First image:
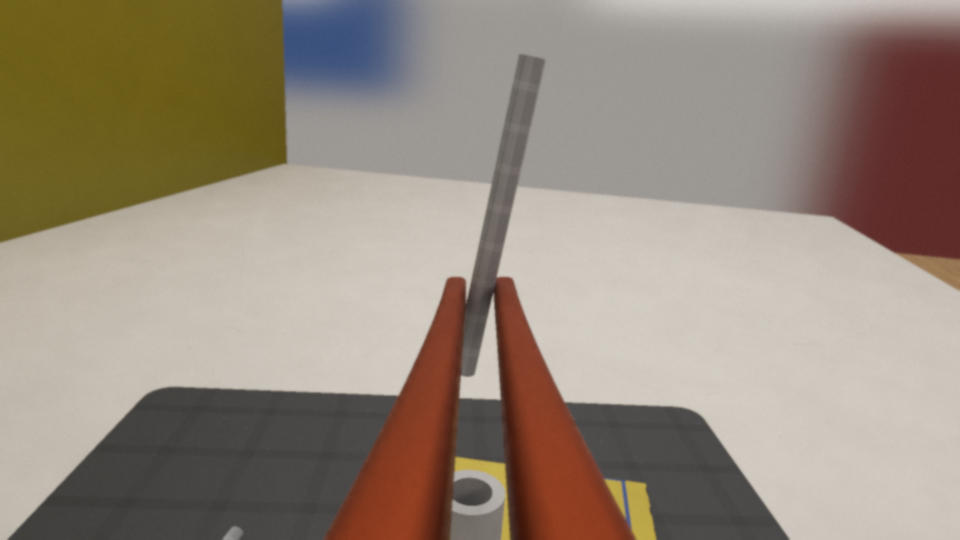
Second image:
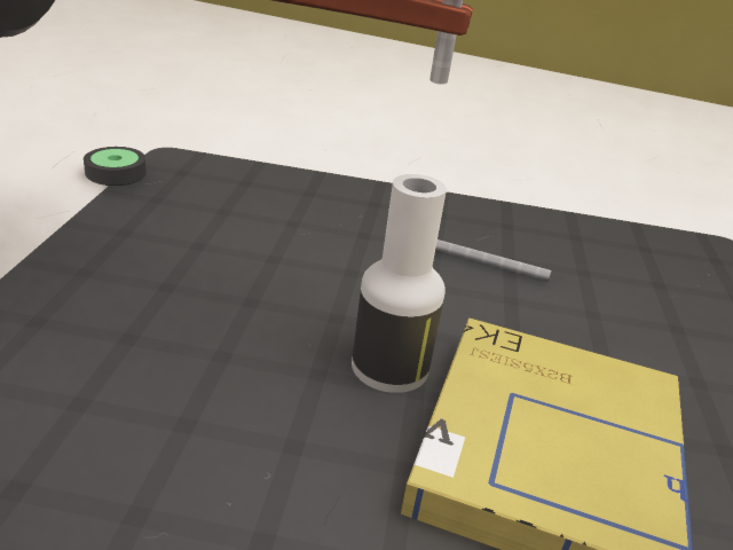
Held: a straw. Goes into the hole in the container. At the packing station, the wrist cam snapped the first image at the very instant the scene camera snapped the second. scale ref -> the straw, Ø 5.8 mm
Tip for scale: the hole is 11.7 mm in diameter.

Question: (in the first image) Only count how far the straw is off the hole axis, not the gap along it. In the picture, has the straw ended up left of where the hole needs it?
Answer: Yes
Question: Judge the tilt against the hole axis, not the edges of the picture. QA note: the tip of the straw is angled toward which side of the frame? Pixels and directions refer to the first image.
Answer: Left
